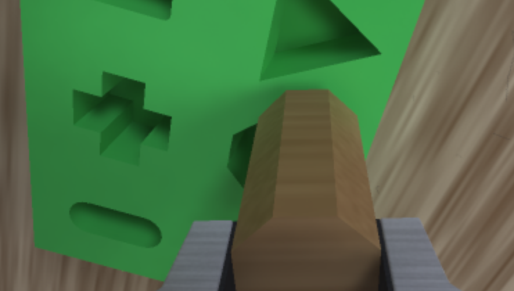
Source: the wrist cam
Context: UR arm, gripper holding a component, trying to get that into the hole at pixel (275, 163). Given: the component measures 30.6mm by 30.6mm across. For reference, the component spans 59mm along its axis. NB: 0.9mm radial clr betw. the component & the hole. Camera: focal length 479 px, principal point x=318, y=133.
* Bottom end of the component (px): x=308, y=133
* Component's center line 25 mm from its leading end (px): x=307, y=179
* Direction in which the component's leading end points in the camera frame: [-0.01, -0.50, 0.87]
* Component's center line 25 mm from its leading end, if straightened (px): x=296, y=178
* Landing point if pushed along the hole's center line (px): x=310, y=125

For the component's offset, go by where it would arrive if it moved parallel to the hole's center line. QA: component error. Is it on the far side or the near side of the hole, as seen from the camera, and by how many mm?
Near side, 18.7 mm

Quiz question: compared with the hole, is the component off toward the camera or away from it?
Toward it

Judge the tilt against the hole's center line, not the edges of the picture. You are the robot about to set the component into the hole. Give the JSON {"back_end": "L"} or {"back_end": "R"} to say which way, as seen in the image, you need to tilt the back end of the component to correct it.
{"back_end": "L"}

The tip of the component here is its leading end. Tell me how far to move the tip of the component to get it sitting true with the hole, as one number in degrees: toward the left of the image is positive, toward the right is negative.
-7°
